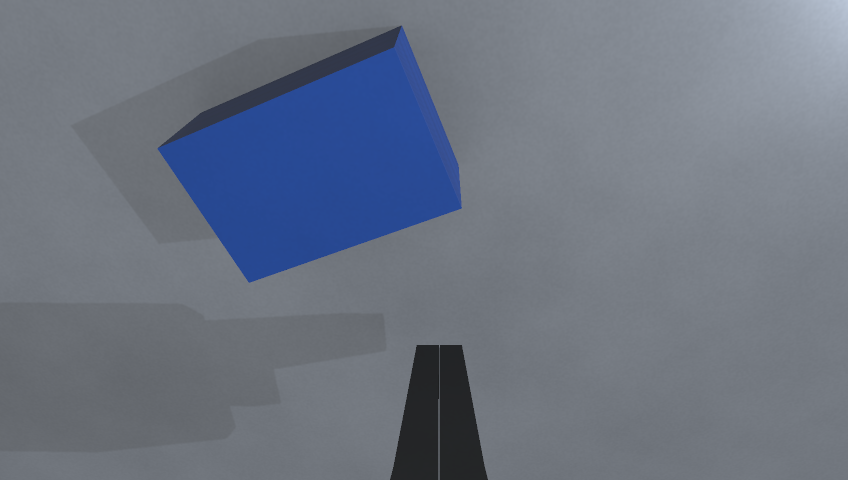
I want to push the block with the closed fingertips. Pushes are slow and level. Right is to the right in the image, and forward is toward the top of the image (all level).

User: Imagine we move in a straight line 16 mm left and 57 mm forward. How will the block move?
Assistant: It slides, and turns counterclockwise by about 45° (seen from above).
